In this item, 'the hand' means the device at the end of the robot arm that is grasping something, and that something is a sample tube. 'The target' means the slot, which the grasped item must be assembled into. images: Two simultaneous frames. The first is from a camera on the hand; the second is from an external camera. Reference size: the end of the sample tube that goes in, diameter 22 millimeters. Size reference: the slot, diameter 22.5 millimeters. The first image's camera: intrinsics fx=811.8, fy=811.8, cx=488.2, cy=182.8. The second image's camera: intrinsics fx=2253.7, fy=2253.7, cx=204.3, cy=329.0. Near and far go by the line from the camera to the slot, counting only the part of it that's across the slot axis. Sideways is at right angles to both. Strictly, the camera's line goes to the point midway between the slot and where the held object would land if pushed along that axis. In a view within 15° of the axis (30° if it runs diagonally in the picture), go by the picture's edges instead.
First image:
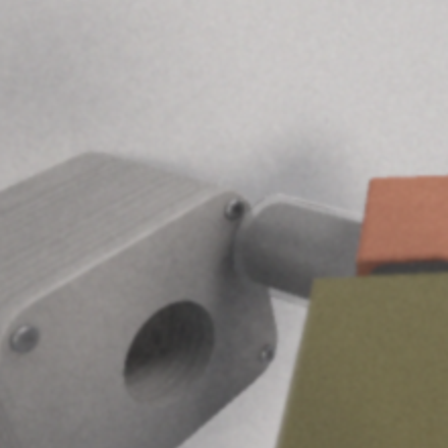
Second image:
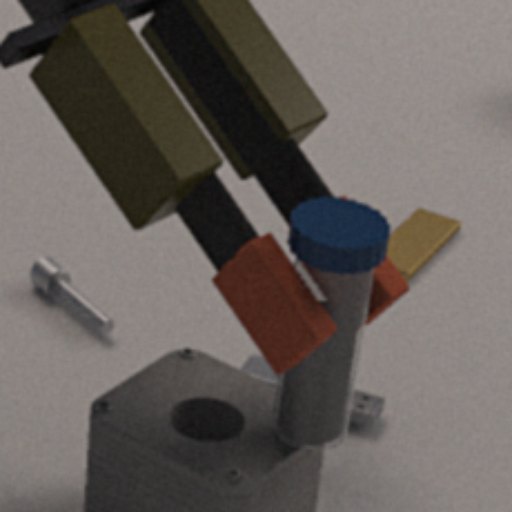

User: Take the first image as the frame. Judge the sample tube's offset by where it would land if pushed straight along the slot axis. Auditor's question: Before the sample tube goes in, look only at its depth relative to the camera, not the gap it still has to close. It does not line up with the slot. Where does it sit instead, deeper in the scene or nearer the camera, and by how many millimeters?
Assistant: Deeper in the scene, 9 mm
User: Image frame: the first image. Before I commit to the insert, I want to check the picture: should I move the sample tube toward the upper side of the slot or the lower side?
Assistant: Move it toward the lower side in the picture.
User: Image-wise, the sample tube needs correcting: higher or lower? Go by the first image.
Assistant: Lower
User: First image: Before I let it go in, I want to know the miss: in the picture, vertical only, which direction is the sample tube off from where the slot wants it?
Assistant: Up
